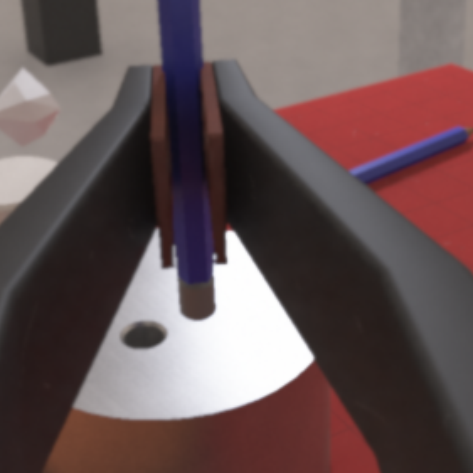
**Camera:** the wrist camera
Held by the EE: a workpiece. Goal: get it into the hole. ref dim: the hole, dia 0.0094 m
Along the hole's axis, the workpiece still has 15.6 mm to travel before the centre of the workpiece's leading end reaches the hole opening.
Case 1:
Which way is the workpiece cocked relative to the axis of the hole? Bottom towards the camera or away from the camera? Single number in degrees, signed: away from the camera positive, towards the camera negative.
0

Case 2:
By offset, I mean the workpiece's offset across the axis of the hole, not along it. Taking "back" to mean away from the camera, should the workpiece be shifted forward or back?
back

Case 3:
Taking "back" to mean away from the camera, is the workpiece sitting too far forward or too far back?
too far forward

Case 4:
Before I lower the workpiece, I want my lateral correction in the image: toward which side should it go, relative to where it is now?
The left.
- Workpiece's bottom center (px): [198, 313]
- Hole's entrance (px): [143, 334]
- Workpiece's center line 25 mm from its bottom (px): [191, 203]
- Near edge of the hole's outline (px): [144, 347]
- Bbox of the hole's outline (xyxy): [123, 322, 164, 347]
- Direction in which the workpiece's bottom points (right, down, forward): [0.07, 0.93, 0.36]
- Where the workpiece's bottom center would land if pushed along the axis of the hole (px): [202, 376]
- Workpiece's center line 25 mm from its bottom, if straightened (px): [191, 203]
